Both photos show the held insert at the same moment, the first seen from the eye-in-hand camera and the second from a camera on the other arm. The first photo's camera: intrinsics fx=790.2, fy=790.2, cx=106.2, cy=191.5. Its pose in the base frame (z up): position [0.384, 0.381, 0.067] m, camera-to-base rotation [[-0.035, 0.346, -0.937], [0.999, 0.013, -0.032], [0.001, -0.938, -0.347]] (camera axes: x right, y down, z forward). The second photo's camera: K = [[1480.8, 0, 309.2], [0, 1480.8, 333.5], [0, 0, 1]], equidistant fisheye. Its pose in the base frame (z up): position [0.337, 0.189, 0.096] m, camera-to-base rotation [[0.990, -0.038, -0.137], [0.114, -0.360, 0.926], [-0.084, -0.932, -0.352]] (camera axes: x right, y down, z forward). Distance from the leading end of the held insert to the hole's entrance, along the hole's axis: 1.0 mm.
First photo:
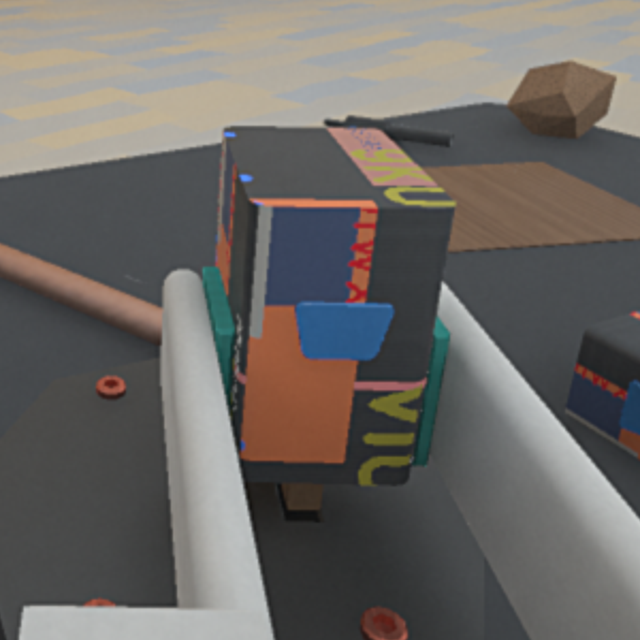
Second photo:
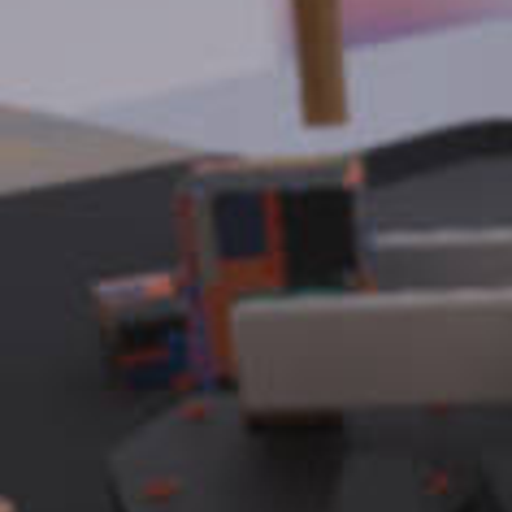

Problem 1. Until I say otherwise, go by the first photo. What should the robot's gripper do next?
It's lined up and straight, so slide it straight in.
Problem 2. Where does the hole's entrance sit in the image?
[290, 473]
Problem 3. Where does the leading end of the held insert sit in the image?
[291, 466]
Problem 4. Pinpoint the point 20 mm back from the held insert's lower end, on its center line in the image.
[306, 327]
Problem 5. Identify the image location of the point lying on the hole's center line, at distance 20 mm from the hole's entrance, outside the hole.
[304, 334]
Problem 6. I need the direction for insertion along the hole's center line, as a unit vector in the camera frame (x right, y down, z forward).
[0.00, 0.94, 0.35]
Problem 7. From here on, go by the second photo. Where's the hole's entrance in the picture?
[294, 425]
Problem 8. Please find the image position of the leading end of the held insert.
[294, 420]
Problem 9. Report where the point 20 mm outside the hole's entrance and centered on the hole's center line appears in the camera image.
[283, 307]
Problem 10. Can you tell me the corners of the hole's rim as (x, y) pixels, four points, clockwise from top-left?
[247, 421], [345, 418], [342, 429], [243, 432]
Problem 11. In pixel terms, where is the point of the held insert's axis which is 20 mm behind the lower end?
[283, 301]
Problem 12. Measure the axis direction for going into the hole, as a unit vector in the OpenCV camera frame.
[0.08, 0.93, 0.35]
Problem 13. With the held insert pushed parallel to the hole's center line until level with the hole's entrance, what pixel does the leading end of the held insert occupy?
[294, 425]
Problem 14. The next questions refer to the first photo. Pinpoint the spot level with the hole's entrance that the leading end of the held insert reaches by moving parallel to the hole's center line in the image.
[290, 473]
